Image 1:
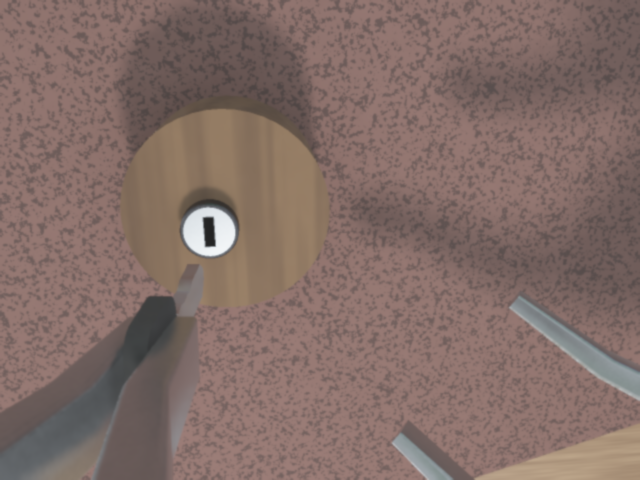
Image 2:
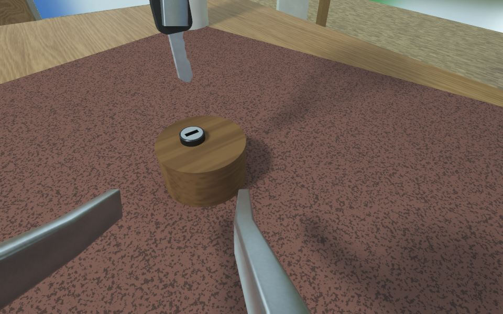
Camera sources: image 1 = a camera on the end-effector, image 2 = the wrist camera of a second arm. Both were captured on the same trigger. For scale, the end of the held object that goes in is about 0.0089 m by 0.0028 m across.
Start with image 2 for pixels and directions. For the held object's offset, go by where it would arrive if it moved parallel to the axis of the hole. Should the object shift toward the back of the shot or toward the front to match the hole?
Toward the front
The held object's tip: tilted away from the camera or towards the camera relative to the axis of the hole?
towards
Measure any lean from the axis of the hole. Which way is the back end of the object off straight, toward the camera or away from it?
Away from the camera, by 6°.
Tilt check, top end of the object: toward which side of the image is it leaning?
Left
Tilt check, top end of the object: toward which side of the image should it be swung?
Right
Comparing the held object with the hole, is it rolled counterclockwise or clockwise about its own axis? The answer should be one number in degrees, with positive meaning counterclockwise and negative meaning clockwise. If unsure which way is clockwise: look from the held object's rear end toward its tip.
0
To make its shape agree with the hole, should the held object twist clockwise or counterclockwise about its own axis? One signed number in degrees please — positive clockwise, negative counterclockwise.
0
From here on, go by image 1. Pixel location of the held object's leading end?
[197, 273]
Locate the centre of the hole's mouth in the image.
[209, 232]
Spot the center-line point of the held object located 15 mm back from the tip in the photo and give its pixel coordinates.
[182, 303]
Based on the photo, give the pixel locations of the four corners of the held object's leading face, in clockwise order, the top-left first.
[191, 268], [203, 268], [203, 278], [191, 278]
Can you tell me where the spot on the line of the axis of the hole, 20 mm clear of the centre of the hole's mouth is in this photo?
[203, 257]
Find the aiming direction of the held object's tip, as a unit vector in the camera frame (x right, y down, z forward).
[0.01, -0.37, 0.93]
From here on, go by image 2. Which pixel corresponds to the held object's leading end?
[187, 81]
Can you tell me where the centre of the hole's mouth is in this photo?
[191, 133]
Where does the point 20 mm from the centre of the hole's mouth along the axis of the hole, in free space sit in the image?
[187, 107]
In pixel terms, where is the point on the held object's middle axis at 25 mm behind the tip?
[177, 35]
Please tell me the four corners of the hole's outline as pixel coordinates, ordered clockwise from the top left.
[184, 134], [197, 129], [199, 131], [186, 136]
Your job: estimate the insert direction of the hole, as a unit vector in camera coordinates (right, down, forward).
[-0.01, 0.74, 0.68]
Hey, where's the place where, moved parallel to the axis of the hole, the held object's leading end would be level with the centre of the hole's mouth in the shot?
[195, 131]
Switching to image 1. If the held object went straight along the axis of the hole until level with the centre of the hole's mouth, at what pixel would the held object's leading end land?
[209, 223]
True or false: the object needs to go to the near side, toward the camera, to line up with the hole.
False
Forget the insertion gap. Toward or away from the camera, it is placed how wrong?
Too much toward the camera
